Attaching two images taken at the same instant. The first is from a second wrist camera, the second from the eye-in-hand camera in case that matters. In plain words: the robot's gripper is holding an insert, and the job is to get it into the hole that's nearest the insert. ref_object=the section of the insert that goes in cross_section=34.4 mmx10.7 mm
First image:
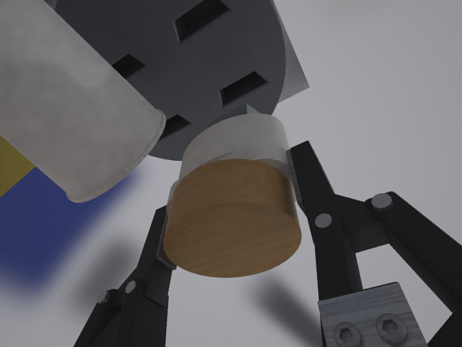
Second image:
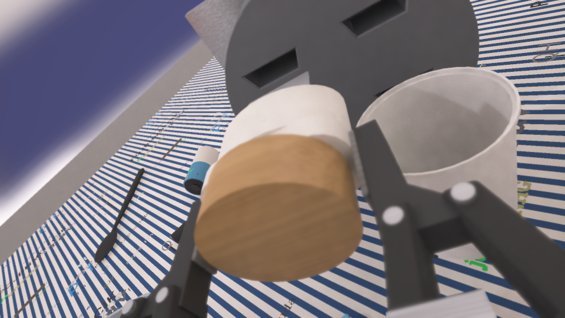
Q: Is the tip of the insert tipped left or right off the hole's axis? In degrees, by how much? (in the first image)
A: 0 degrees

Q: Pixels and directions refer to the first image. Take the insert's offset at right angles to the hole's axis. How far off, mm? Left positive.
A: 6.2 mm

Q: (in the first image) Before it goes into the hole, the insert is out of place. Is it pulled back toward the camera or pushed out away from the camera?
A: Pushed out

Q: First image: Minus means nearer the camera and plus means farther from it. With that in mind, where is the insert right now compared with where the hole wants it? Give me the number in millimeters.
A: +3.2 mm

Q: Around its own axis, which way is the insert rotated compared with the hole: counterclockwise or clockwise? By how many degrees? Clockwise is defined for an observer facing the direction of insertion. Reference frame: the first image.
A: Counterclockwise, 1 degree
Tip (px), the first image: (231, 119)
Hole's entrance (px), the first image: (240, 88)
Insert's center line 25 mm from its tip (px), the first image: (231, 145)
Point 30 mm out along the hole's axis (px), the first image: (241, 111)
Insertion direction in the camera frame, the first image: [0.00, -0.67, 0.74]
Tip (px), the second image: (283, 95)
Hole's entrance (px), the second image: (273, 71)
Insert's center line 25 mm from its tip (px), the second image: (281, 124)
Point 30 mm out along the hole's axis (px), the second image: (271, 97)
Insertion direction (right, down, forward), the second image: [0.02, -0.64, 0.77]
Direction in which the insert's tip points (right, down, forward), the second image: [0.02, -0.64, 0.77]
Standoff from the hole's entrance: 34.0 mm
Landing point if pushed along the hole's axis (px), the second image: (284, 65)
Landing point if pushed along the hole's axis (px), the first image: (231, 93)
